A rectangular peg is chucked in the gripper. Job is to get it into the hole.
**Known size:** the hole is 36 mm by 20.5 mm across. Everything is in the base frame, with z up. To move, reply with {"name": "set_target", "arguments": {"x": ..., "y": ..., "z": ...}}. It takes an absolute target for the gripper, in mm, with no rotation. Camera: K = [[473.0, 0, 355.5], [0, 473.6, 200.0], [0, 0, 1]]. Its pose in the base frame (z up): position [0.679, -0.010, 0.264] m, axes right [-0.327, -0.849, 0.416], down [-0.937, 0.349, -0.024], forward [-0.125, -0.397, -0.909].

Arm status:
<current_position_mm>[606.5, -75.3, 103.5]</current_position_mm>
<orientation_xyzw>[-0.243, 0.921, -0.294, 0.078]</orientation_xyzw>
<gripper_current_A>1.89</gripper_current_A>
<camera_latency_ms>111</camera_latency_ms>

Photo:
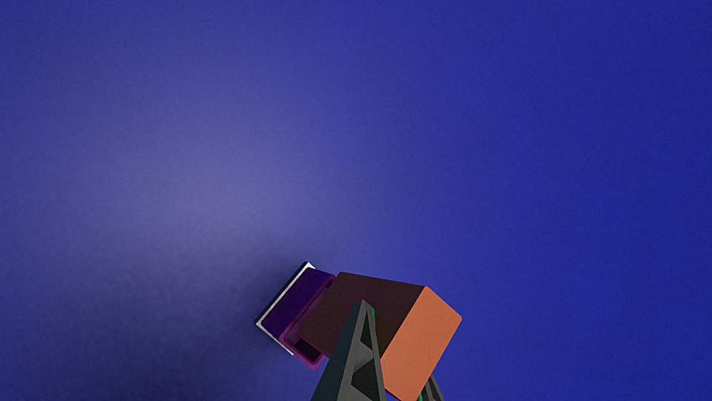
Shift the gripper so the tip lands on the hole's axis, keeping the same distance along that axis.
{"name": "set_target", "arguments": {"x": 600.9, "y": -72.3, "z": 103.5}}
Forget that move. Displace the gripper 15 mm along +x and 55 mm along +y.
{"name": "set_target", "arguments": {"x": 621.5, "y": -20.3, "z": 103.5}}
